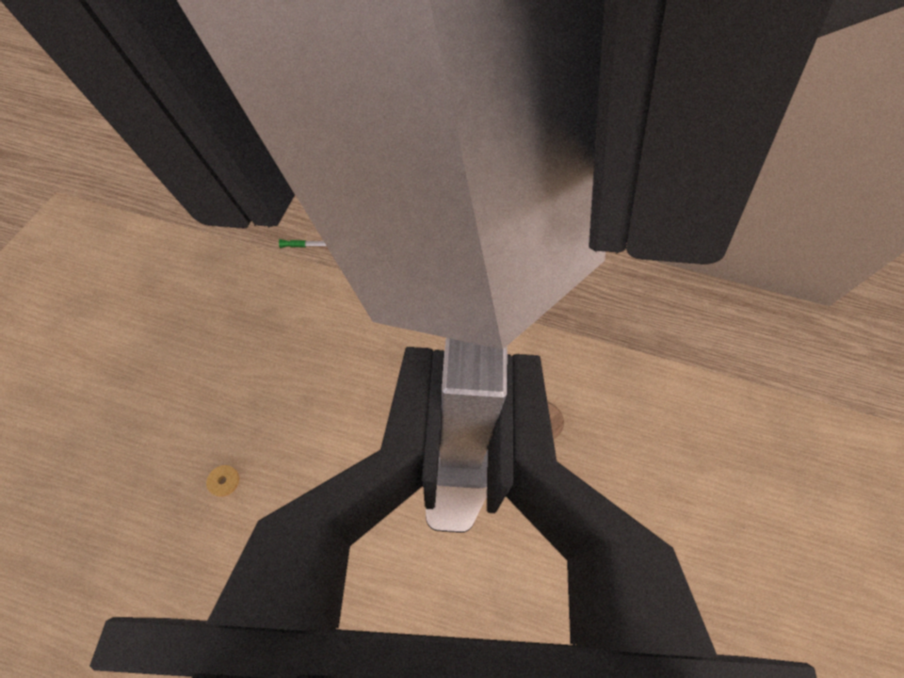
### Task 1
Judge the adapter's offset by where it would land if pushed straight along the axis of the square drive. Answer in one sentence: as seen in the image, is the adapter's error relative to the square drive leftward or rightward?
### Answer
Its error is leftward.
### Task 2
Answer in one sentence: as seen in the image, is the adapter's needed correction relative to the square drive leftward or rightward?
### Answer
Its needed correction is rightward.
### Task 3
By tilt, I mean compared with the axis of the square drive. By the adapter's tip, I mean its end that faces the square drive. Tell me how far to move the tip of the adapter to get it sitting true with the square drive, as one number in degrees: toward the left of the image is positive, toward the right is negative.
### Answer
13°
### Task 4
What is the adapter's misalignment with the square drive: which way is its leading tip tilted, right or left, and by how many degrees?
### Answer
Right, 13 degrees
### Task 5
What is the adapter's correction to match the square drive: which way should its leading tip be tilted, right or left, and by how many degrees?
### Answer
Left, 13 degrees
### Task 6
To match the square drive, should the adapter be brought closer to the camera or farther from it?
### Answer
Farther
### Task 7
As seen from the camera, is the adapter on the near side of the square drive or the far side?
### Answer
near
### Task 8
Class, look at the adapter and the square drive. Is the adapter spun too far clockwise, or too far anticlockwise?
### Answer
anticlockwise
